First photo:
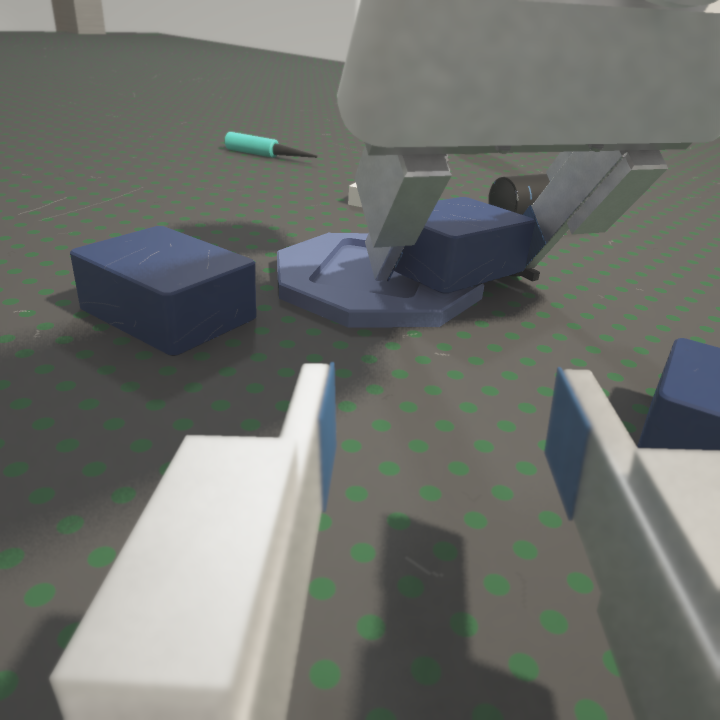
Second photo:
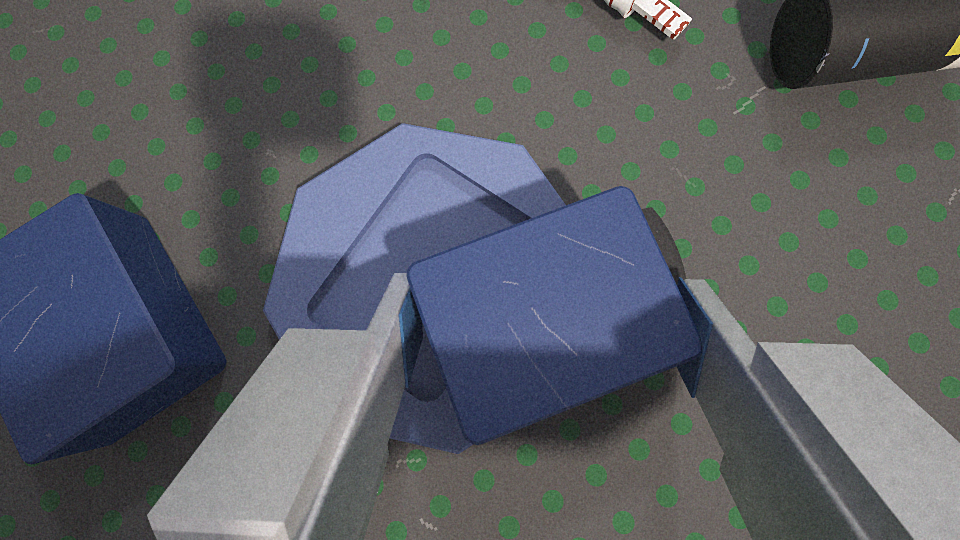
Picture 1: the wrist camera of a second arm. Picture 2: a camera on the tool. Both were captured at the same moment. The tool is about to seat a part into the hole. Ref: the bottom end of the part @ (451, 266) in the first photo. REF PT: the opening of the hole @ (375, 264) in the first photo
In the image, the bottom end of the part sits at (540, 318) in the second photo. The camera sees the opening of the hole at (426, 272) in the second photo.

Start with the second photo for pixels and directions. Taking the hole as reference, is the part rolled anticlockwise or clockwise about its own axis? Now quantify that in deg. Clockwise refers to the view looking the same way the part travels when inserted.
clockwise, 35 degrees
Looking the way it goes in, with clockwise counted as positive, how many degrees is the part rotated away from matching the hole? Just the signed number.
+35
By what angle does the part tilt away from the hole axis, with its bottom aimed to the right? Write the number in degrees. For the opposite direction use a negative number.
-2
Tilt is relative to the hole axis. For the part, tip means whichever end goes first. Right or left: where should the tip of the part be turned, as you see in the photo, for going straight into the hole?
right
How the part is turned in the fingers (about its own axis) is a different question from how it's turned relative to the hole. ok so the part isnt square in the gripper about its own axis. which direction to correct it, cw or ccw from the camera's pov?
cw
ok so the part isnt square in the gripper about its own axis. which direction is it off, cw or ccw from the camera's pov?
ccw
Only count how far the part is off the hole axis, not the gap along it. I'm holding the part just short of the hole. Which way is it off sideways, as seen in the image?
Right.
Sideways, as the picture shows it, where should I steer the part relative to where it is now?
Further left
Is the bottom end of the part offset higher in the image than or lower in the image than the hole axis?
lower
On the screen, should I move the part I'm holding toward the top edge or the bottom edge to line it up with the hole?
top
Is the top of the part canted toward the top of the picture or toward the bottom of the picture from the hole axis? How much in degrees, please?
up, 1 degree
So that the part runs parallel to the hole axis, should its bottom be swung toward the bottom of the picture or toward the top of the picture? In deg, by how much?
up, 1 degree
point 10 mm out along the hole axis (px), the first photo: (376, 243)
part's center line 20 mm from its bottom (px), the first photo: (458, 221)
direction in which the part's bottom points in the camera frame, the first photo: [-0.09, 0.87, 0.48]
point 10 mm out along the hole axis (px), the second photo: (420, 266)
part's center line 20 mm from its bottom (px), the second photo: (550, 310)
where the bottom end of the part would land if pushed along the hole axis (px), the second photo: (539, 318)
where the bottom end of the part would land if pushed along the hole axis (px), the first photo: (450, 271)
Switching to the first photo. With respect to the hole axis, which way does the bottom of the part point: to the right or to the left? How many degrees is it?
left, 1 degree
